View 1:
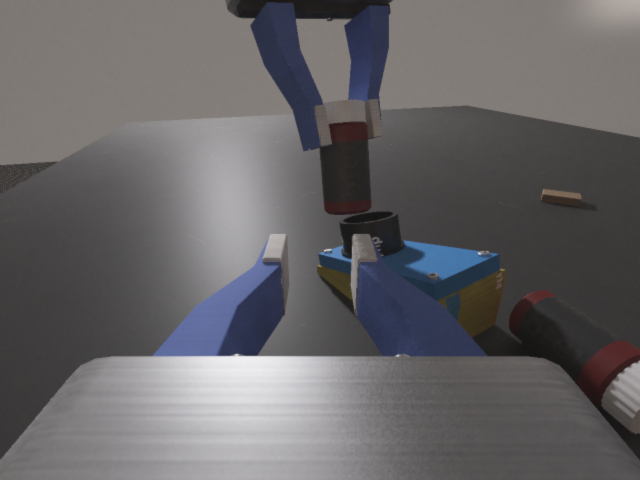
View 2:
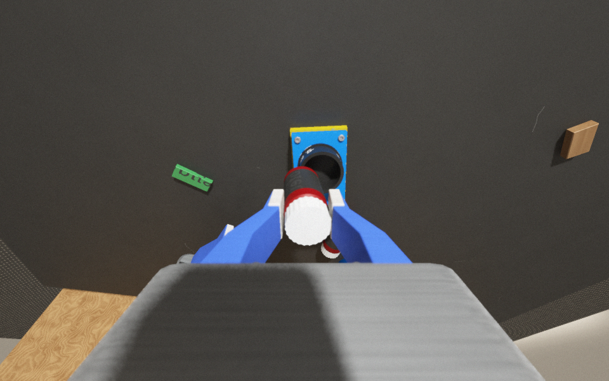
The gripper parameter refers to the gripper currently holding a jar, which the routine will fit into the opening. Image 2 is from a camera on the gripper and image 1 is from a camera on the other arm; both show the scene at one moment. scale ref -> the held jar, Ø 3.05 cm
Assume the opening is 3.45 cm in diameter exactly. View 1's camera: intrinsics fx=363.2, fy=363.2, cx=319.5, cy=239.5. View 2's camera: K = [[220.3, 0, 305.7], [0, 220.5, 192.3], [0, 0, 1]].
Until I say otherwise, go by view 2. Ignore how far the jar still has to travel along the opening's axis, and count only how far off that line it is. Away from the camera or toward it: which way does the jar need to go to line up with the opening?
toward

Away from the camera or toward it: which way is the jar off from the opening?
away

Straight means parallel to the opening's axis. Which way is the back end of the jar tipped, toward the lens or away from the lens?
Away from the lens

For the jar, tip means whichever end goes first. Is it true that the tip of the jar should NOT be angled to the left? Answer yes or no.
yes

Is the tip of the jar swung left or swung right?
It's swung left.

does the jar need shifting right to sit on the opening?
yes
